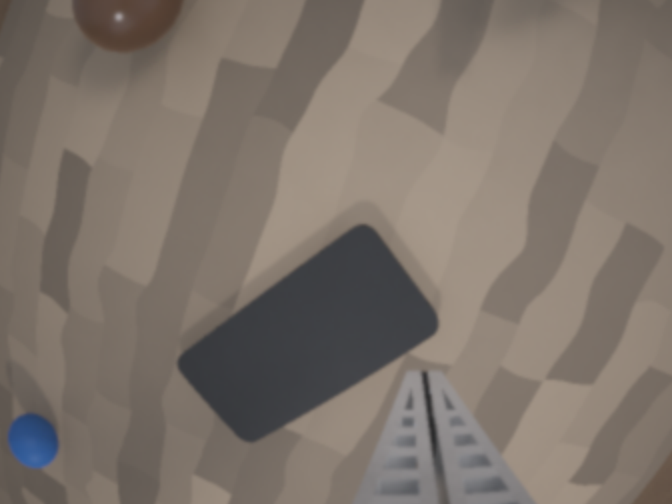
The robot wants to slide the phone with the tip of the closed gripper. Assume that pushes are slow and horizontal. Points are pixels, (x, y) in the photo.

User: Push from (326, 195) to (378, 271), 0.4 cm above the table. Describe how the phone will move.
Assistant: It slides, and turns clockwise by about 20° (seen from above).

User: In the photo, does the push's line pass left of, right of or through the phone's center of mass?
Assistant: Right of it

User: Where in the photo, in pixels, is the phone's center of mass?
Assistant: (297, 346)

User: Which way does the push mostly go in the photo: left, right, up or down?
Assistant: down
